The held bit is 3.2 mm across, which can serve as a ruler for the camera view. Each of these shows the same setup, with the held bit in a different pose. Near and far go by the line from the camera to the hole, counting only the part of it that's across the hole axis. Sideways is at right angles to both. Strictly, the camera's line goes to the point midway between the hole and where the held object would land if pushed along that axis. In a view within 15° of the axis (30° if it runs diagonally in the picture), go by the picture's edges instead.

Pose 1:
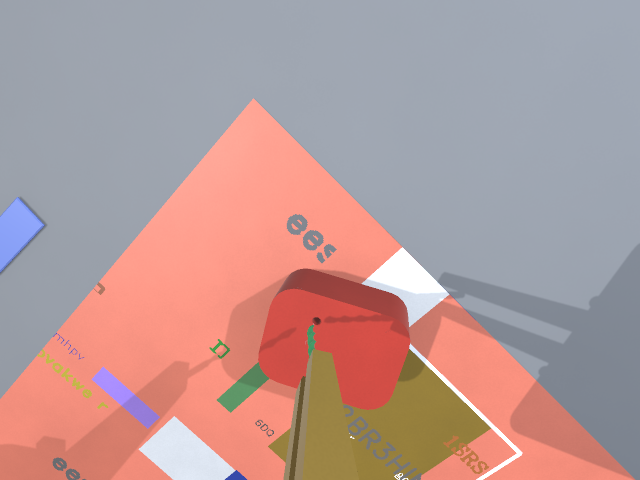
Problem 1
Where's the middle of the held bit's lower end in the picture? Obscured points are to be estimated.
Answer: (310, 327)
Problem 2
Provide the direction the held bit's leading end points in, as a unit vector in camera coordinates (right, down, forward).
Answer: [-0.05, -0.17, 0.98]
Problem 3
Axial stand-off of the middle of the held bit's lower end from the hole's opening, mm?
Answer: 8 mm

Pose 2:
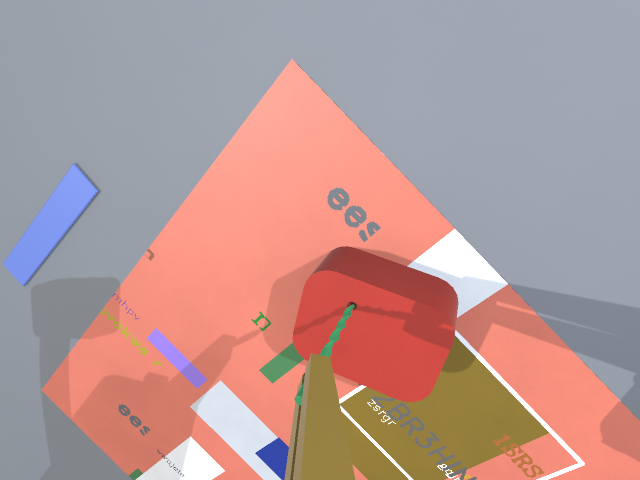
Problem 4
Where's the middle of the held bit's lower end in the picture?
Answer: (351, 307)
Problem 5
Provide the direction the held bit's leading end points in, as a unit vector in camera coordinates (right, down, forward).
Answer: [0.32, -0.36, 0.88]
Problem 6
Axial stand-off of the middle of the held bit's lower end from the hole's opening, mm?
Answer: 1 mm

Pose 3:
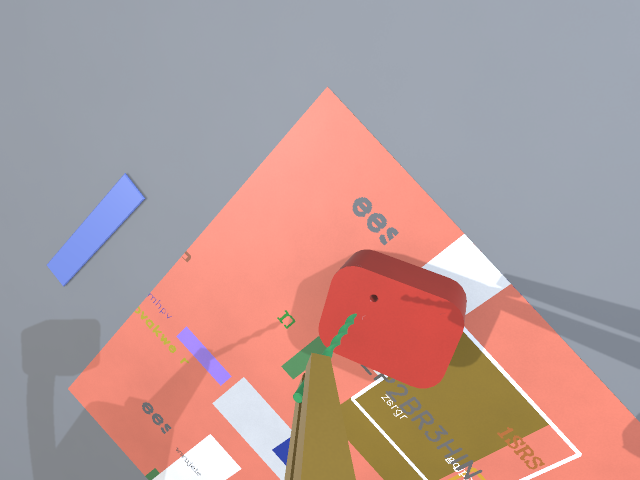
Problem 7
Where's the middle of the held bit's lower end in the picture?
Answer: (353, 316)
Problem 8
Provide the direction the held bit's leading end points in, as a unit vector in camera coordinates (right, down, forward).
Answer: [0.35, -0.27, 0.90]
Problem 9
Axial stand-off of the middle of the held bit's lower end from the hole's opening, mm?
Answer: 25 mm

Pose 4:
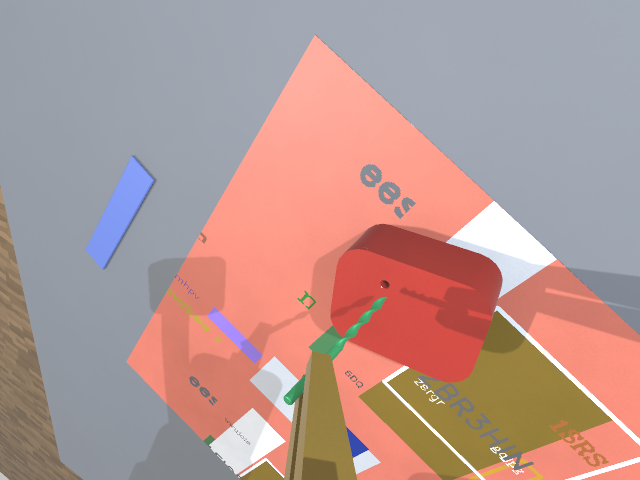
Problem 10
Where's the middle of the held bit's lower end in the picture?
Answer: (383, 298)
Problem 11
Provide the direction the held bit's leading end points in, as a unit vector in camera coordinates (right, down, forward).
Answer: [0.60, -0.45, 0.66]
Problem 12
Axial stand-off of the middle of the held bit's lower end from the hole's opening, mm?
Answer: 8 mm

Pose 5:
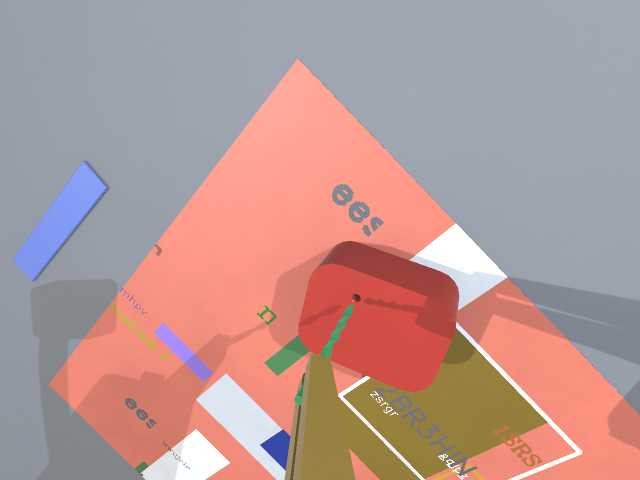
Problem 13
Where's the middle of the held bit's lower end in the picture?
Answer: (351, 306)
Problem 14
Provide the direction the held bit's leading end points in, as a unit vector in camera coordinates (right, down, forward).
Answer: [0.33, -0.36, 0.87]
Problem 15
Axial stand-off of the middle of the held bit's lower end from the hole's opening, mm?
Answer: 7 mm

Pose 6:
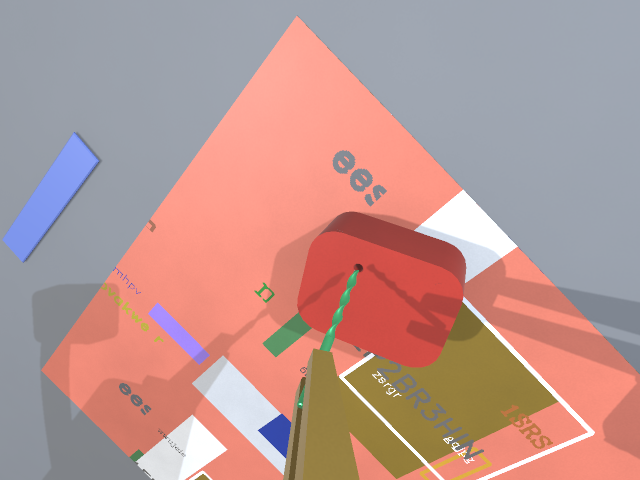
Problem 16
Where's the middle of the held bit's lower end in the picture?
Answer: (356, 271)
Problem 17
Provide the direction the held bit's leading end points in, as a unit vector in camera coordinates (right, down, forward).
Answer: [0.33, -0.66, 0.67]
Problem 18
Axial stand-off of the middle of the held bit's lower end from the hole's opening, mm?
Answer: 6 mm

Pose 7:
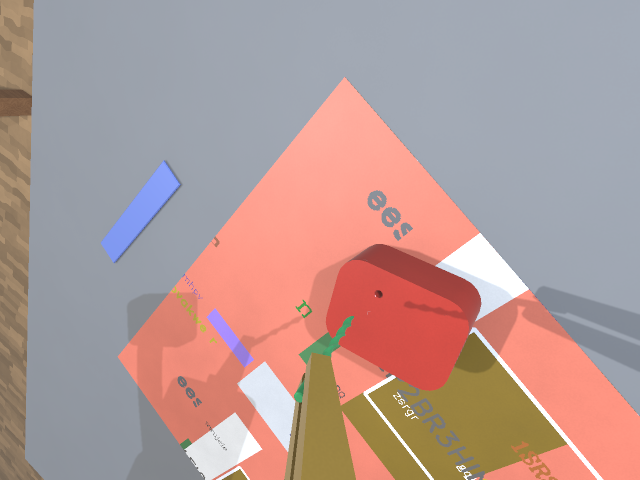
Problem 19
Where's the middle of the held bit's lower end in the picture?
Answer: (350, 318)
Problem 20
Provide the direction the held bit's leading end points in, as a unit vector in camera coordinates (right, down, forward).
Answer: [0.33, -0.25, 0.91]
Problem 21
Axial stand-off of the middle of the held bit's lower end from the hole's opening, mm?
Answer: 23 mm

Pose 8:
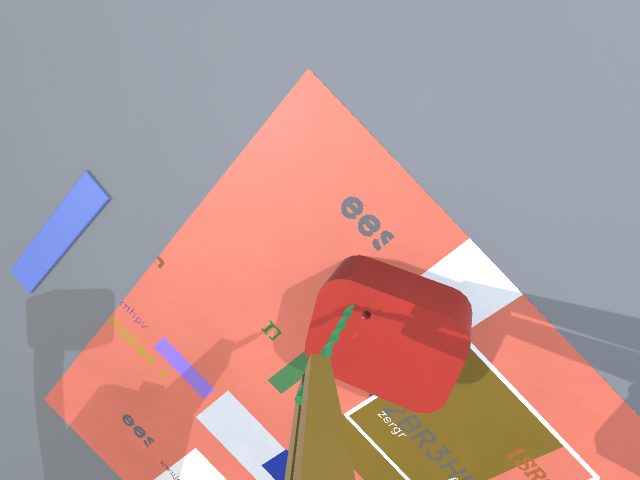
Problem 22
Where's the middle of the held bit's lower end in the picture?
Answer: (351, 307)
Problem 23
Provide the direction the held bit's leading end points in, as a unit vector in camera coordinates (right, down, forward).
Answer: [0.32, -0.36, 0.88]
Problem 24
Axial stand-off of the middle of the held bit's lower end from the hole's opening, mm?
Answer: 0 mm
